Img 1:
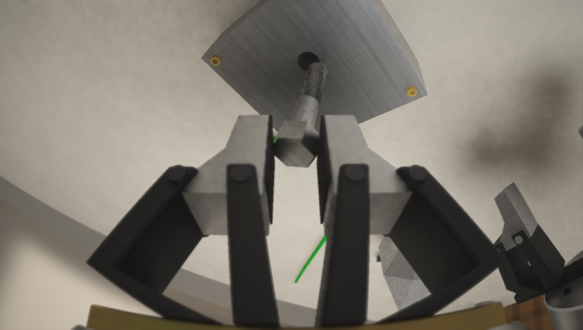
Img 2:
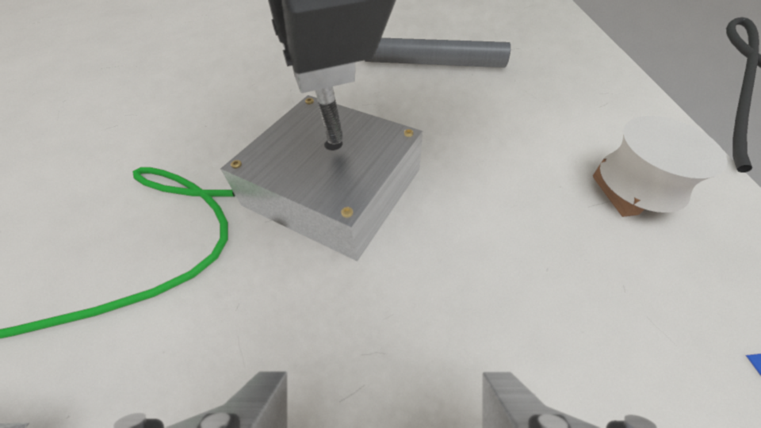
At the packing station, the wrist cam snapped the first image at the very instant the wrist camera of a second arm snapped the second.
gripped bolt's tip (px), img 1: [318, 70]
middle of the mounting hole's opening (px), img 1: [308, 61]
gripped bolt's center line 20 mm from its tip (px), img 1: [309, 101]
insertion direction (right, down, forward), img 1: [0.19, -0.75, 0.63]
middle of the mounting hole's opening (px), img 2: [333, 144]
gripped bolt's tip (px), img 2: [335, 139]
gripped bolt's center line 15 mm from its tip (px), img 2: [329, 112]
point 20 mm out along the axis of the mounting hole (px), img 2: [327, 110]
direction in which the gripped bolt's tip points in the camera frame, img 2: [0.07, 0.64, 0.77]
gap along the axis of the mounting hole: 6.7 mm
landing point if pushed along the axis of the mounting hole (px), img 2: [337, 149]
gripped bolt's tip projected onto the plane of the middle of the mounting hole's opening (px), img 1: [320, 61]
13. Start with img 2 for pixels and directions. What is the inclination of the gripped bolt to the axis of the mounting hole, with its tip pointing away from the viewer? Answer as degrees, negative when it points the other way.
-2
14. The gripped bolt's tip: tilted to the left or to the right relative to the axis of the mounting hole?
right
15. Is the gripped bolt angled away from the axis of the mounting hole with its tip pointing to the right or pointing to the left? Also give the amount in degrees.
2° right
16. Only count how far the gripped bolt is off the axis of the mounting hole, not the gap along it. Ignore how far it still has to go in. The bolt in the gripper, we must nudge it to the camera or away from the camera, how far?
Away from the camera, 4.8 mm.
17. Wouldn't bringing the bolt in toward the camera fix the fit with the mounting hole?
No
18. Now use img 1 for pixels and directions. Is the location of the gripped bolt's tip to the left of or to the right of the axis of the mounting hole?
right
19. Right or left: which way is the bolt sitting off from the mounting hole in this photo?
right
